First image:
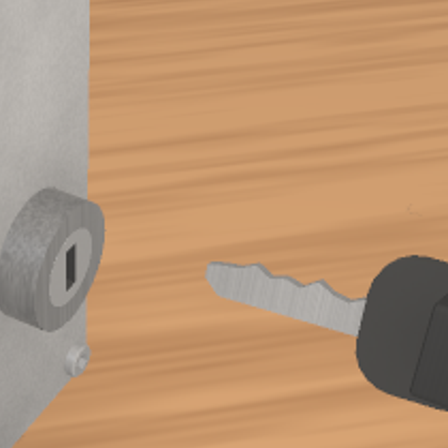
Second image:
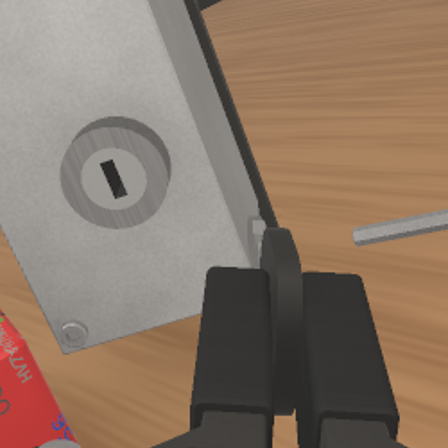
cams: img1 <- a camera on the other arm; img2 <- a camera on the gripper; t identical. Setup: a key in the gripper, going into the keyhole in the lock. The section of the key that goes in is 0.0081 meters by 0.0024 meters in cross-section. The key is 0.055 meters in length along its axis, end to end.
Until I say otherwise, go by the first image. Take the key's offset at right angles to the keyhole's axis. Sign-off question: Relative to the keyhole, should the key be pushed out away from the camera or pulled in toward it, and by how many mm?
In toward the camera, 28.8 mm
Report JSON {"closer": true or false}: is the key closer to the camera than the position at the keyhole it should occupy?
{"closer": false}
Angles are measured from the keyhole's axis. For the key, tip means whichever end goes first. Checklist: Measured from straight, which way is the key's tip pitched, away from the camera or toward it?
The tip is pitched 3° toward the camera.
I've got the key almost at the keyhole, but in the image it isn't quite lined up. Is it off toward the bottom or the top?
top
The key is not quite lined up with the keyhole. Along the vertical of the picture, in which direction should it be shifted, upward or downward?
Downward
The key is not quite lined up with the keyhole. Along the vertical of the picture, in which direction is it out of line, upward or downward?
Upward
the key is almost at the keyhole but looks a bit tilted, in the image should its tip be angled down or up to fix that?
its tip should be angled up.
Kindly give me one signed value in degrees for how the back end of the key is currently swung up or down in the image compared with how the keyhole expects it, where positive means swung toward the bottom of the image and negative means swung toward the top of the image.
-4°
